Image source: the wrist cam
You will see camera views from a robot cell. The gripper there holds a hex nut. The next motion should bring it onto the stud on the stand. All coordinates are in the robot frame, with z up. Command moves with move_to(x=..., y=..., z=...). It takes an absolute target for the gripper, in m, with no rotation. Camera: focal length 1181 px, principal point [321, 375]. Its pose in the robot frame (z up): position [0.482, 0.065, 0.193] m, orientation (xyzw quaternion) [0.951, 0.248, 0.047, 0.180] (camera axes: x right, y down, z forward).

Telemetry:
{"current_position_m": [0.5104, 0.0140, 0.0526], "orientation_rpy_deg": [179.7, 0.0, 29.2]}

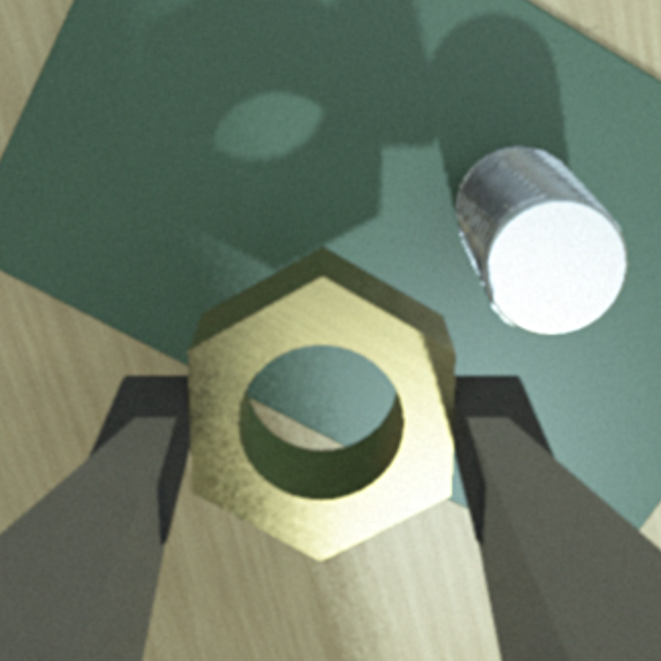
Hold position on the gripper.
move_to(x=0.5104, y=0.0140, z=0.0526)

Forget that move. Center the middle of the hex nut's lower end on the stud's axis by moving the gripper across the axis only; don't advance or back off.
move_to(x=0.5308, y=0.0420, z=0.0526)

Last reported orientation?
[179.7, 0.0, 29.2]
